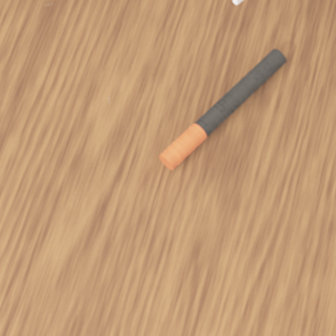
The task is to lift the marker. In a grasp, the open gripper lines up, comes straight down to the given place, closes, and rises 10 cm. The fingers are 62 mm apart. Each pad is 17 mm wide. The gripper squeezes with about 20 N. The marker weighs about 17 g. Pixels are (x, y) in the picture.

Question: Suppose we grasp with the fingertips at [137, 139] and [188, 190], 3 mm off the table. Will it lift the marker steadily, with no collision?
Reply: Yes.
